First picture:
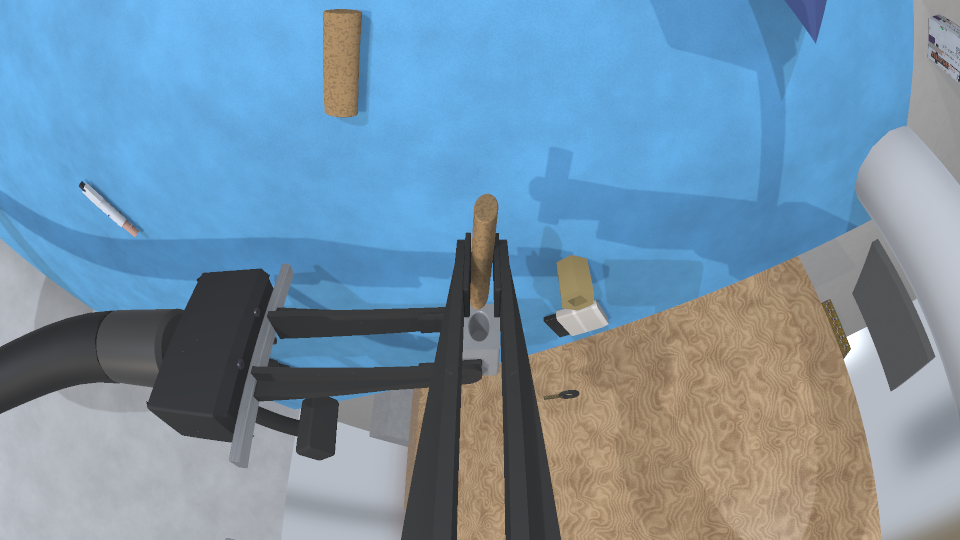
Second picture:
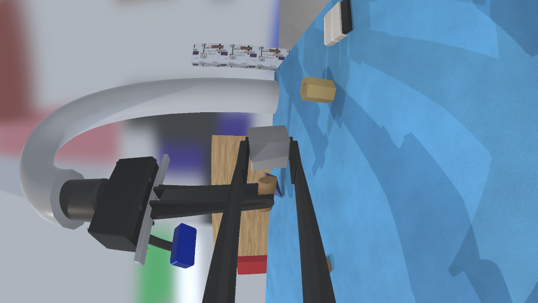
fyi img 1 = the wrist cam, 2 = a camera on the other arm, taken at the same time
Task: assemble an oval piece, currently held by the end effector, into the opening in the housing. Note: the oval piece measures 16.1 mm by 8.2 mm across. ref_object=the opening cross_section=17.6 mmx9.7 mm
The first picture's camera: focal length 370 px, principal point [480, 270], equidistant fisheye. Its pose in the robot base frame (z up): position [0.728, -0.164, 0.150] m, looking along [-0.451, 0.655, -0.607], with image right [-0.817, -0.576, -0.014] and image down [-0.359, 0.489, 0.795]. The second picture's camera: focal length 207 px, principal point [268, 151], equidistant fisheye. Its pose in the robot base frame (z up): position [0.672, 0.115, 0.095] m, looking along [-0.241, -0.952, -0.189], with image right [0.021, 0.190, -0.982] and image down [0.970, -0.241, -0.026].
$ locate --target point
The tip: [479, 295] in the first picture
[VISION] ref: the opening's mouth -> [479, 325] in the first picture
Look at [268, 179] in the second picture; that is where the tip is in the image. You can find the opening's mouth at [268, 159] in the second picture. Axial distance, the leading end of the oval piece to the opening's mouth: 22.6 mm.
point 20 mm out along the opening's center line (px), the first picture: [479, 298]
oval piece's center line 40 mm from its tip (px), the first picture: [484, 225]
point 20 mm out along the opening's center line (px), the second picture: [268, 177]
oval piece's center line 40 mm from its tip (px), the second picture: [264, 204]
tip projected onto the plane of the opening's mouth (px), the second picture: [267, 159]
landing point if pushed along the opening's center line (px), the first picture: [479, 326]
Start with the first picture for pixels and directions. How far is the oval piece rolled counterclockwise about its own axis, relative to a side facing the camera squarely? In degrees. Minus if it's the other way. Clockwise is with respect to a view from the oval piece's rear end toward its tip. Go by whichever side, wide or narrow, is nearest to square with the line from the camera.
-3
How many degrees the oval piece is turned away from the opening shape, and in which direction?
6° clockwise
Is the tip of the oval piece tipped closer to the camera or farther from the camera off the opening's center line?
farther
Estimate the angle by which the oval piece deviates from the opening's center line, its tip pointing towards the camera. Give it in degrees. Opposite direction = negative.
-5
